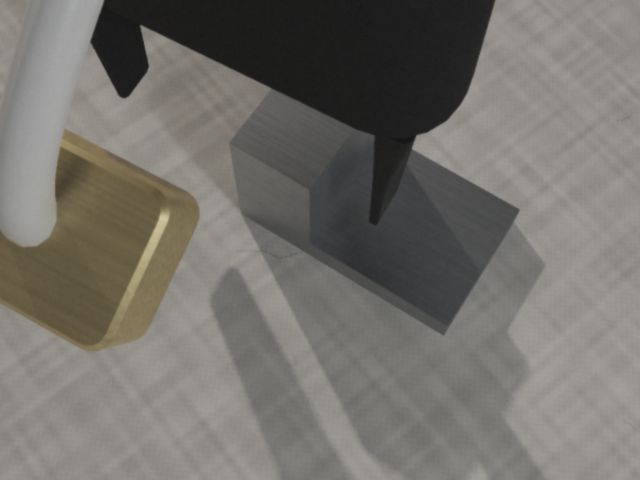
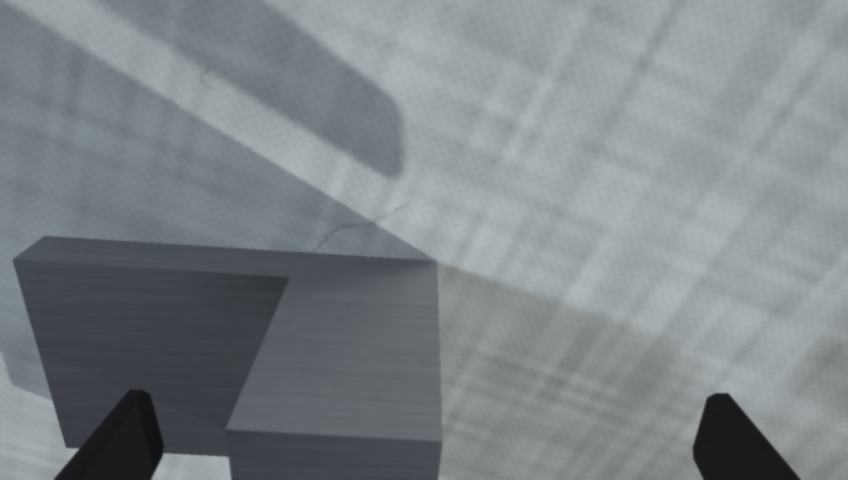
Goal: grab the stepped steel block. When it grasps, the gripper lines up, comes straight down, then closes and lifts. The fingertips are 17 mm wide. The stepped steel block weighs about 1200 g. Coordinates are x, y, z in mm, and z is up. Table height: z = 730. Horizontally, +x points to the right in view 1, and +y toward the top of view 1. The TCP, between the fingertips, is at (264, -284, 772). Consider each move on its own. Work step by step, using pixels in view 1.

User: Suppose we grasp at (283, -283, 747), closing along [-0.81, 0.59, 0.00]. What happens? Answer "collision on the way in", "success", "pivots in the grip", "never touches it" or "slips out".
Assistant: Open fingertips: (203, 105) and (413, 244)
Their height above the table: 17 mm
Way in: clear.
The fingers overlap it by 42 mm from their tips.
Width at the pads: 34 mm
Once gripped, the pads press on it head-on.
Weight: about 1200 g
Center of mass: (342, 170), 15 mm horizontally from the middle of where it's gripped
The pads can hold that.
Answer: success

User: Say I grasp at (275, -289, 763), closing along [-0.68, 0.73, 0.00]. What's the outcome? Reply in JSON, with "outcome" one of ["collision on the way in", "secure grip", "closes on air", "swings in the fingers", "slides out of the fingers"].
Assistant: Open fingertips: (196, 80) and (380, 259)
Their height above the table: 33 mm
Way in: clear.
The fingers overlap it by 26 mm from their tips.
Width at the pads: 37 mm
Once gripped, the pads press on it about 5° from head-on.
Weight: about 1200 g
Center of mass: (342, 170), 20 mm horizontally from the middle of where it's gripped
That's more twist than the pads can resist.
Answer: {"outcome": "swings in the fingers"}

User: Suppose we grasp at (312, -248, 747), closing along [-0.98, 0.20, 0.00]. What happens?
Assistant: Open fingertips: (252, 73) and (500, 118)
Their height above the table: 17 mm
Way in: clear.
The fingers overlap it by 42 mm from their tips.
They meet a corner or a slope.
That's too steep for friction to hold.
Answer: It slips out as the fingers close.

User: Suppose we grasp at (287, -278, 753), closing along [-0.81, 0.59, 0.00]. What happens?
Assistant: Open fingertips: (211, 86) and (423, 225)
Their height above the table: 23 mm
Way in: clear.
The fingers overlap it by 36 mm from their tips.
Width at the pads: 34 mm
Once gripped, the pads press on it head-on.
Weight: about 1200 g
Center of mass: (342, 170), 14 mm horizontally from the middle of where it's gripped
The pads can hold that.
Answer: It's held firmly, and lifts cleanly.

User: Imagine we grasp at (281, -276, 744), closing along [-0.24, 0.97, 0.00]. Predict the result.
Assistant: Open fingertips: (272, 54) and (331, 276)
Their height above the table: 14 mm
Way in: clear.
The fingers overlap it by 45 mm from their tips.
Width at the pads: 56 mm
Once gripped, the pads press on it about 15° from head-on.
Weight: about 1200 g
Center of mass: (342, 170), 15 mm horizontally from the middle of where it's gripped
That's more twist than the pads can resist.
Answer: It swings in the fingers, since they grip too far from its center of mass.

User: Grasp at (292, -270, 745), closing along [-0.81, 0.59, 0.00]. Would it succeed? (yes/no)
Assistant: Open fingertips: (228, 79) and (435, 214)
Their height above the table: 15 mm
Way in: clear.
The fingers overlap it by 44 mm from their tips.
Width at the pads: 34 mm
Once gripped, the pads press on it head-on.
Weight: about 1200 g
Center of mass: (342, 170), 18 mm horizontally from the middle of where it's gripped
The pads can hold that.
Answer: yes

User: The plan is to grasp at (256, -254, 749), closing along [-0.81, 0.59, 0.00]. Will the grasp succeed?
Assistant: Open fingertips: (142, 42) and (342, 173)
Their height above the table: 19 mm
Way in: a finger hits the stepped steel block at (335, 135).
Answer: No

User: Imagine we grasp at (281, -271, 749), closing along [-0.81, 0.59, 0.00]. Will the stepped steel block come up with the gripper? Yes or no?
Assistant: Open fingertips: (200, 76) and (408, 212)
Their height above the table: 19 mm
Way in: clear.
The fingers overlap it by 40 mm from their tips.
Width at the pads: 33 mm
Once gripped, the pads press on it head-on.
Weight: about 1200 g
Center of mass: (342, 170), 14 mm horizontally from the middle of where it's gripped
The pads can hold that.
Answer: Yes
